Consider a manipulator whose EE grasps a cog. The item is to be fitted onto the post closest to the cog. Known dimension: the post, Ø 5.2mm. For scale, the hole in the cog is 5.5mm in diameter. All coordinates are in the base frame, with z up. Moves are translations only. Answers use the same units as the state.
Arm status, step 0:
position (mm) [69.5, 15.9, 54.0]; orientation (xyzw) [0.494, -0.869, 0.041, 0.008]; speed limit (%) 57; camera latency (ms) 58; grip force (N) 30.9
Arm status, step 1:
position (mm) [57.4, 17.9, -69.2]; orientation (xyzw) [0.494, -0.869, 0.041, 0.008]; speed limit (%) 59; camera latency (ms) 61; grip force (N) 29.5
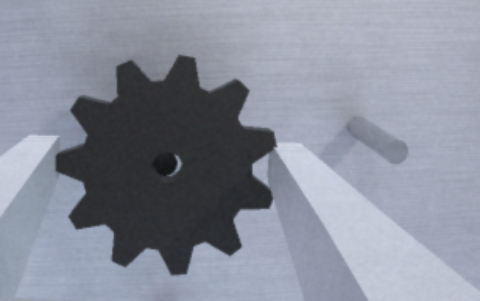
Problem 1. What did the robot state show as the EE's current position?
[57.4, 17.9, -69.2]
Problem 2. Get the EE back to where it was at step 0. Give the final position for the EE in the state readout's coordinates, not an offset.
[69.5, 15.9, 54.0]
